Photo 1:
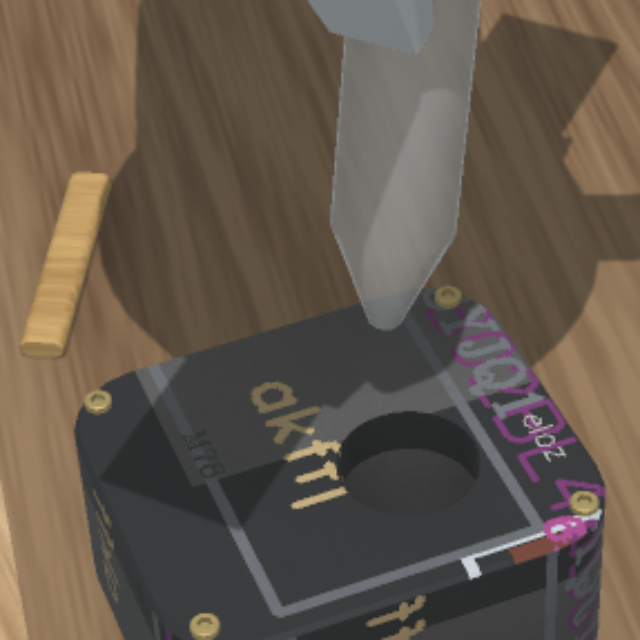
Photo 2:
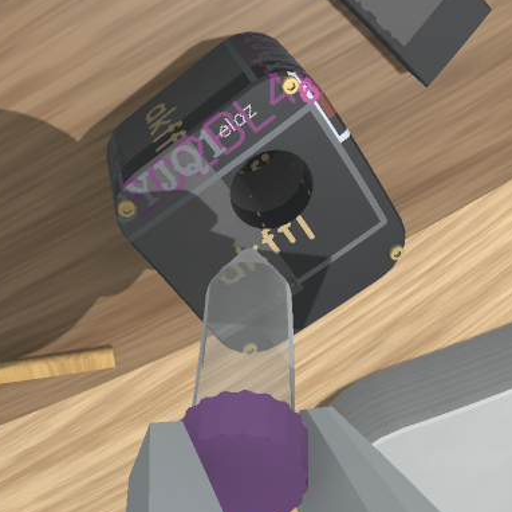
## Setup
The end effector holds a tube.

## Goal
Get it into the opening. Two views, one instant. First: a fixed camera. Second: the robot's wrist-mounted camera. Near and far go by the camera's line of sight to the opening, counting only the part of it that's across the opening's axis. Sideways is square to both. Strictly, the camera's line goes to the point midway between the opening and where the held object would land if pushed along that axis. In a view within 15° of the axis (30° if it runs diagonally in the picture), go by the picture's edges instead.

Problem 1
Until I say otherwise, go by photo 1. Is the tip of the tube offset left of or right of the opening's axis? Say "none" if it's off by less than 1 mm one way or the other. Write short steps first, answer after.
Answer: Tip at (384, 321), opening at (408, 462)
Gap along the axis ≈ 18.1 mm
Pushed straight in, it lands at (387, 411)
Its miss has a component of 19.6 px left
Scale that way ≈ 6.86 px/mm
Offset = 19.6 / 6.86 = 2.9 mm
=> left
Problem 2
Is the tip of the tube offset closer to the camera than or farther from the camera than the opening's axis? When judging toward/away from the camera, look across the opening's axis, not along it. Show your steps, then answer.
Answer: Photo 1: tip at (384, 321), opening at (408, 462)
Photo 2: tip at (249, 257), opening at (272, 190)
Let g be the gap along the axis, d the offset away from photo 1's camera, and s the offset to the right in photo 1
s ≈ -2.9 mm
In photo 1 it looks 20.2 mm out along the axis: 0.69 g + 0.72 d = 20.2
In photo 2 it looks -11.0 mm across the axis (right is positive): -0.97 d + 0.24 s = -11.0
Solving: g = 18.2 mm, d = 10.6 mm
=> farther
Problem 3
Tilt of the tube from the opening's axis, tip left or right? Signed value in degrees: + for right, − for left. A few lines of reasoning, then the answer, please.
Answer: Tip at (384, 321)
30 mm back along its center line: (401, 134)
If it were straight, that would be at (379, 159)
The difference has a component of 22.6 px right
At about 7.39 px/mm, that's 22.6 / 7.39 = 3.1 mm
Its rear end leans asin(3.1 / 30) = 6° that way, so its tip points left
=> -6
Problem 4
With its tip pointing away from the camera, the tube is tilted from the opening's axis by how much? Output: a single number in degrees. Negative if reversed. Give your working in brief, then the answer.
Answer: Tip at (384, 321)
30 mm back along its center line: (401, 134)
If it were straight, that would be at (379, 159)
The difference has a component of 29.1 px farther from the camera
At about 4.64 px/mm, that's 29.1 / 4.64 = 6.3 mm
Its rear end leans asin(6.3 / 30) = 12° that way, so its tip points closer to the camera
=> -12
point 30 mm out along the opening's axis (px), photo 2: (308, 265)
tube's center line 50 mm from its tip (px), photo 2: (242, 421)
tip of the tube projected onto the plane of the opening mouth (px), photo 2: (232, 213)
